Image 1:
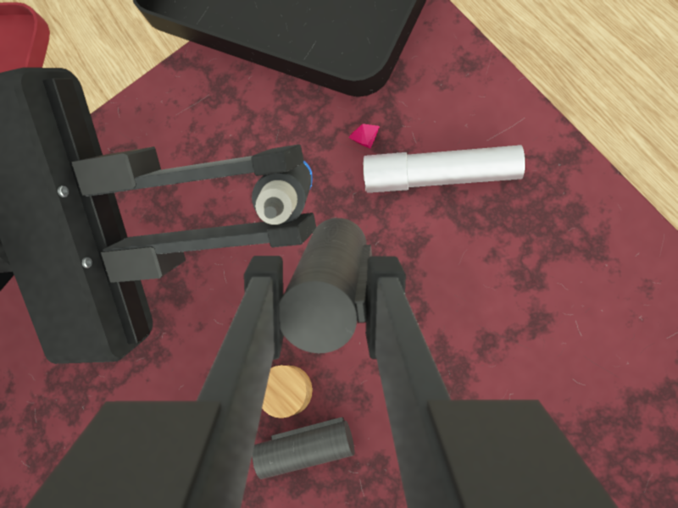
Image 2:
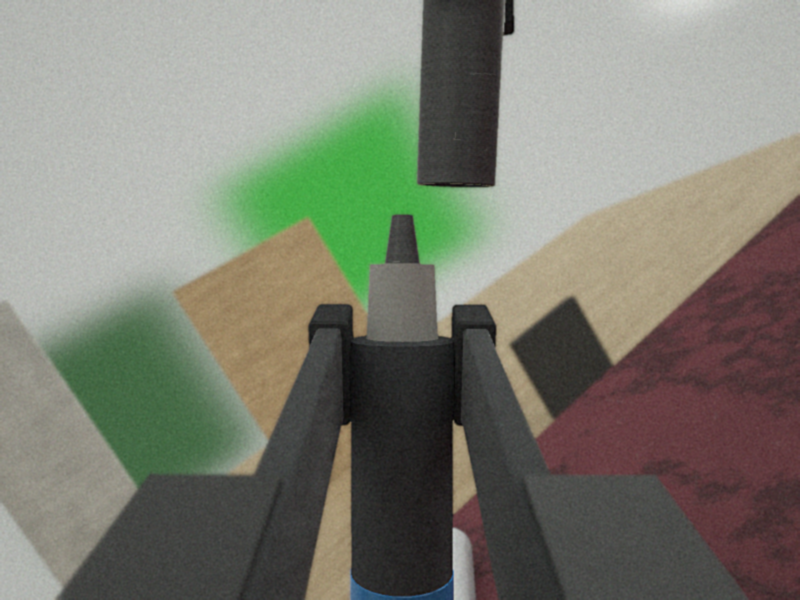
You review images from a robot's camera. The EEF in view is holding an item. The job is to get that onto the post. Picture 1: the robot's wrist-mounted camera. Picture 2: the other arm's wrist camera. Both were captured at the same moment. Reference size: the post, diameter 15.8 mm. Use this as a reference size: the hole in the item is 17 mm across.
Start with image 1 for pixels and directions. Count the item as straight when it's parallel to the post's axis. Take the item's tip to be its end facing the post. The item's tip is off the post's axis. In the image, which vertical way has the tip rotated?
Up

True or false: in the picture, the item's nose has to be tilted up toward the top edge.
False

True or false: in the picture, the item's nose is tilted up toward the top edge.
True

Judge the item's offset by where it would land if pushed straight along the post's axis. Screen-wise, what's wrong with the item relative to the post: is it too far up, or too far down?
It's too far down on the screen.

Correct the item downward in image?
No

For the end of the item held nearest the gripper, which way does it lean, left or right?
left

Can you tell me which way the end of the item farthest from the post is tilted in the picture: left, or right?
Left

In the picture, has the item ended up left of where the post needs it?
No

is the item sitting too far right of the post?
yes
